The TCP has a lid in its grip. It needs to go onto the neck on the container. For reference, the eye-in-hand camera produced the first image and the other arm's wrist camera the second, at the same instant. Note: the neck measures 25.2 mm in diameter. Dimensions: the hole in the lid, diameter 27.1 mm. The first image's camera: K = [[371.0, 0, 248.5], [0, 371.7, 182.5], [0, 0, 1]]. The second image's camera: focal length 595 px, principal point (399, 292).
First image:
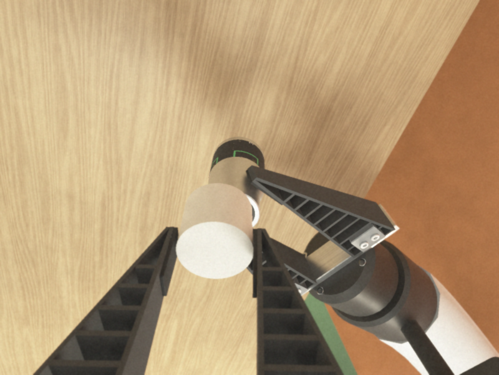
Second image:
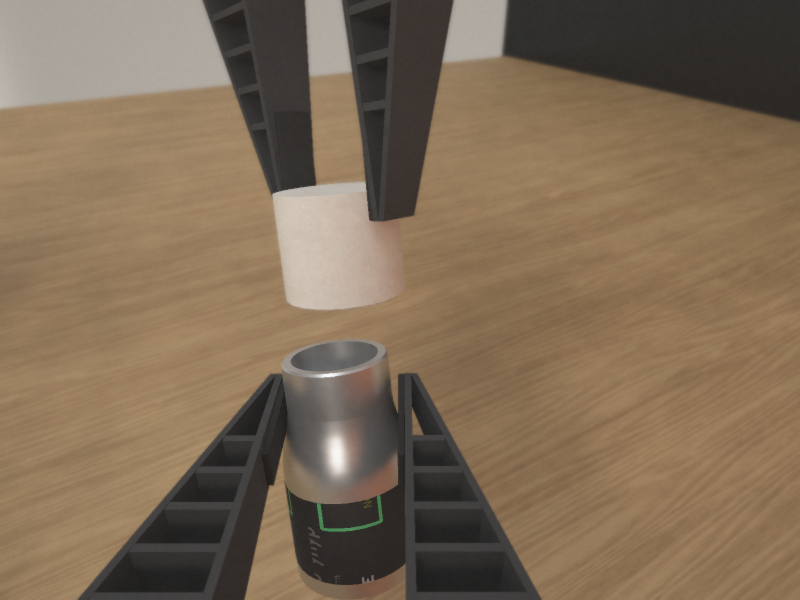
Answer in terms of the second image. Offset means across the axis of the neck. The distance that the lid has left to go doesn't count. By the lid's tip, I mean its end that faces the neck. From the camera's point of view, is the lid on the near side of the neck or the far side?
The far side.
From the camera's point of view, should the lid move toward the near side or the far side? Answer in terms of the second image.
Toward the near side.
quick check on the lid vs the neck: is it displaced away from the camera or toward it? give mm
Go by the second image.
away from the camera, 11.4 mm
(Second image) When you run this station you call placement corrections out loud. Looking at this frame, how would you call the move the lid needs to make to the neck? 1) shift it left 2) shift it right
1
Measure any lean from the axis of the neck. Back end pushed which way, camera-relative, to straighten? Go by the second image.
Away from the camera.
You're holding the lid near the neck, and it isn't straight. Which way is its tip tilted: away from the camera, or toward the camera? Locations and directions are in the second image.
away
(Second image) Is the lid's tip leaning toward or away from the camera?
It's leaning away from the camera.
